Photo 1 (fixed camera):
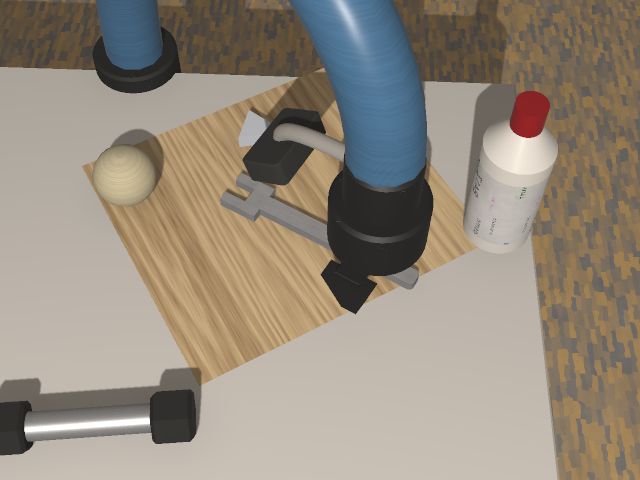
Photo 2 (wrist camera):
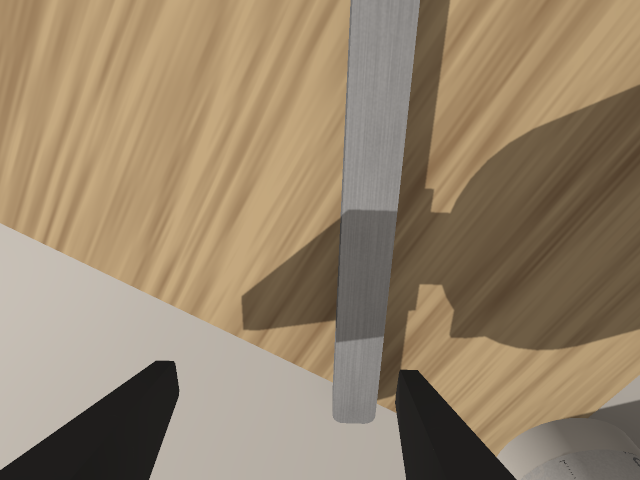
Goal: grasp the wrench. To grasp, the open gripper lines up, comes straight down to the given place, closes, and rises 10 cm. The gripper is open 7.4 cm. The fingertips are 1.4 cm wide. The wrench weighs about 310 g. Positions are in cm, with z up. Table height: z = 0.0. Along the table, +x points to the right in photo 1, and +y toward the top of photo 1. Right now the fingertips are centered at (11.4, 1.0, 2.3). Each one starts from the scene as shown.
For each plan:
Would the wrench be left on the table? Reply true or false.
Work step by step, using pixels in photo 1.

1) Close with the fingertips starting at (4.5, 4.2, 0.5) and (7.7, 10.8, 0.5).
Open fingertips: (295, 256) and (330, 198)
Their height above the table: 0.5 cm
Way in: clear.
The fingers overlap it by 0.5 cm from their tips.
Width at the pads: 1.8 cm
Once gripped, the pads press on it head-on.
Weight: about 310 g
Center of mass: (311, 229), 0.1 cm horizontally from the middle of where it's gripped
The pads can hold that.
Answer: false

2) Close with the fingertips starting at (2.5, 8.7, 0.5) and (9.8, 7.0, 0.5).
Open fingertips: (276, 216) and (351, 231)
Their height above the table: 0.5 cm
Way in: a finger hits the wrench at (272, 207).
Answer: true
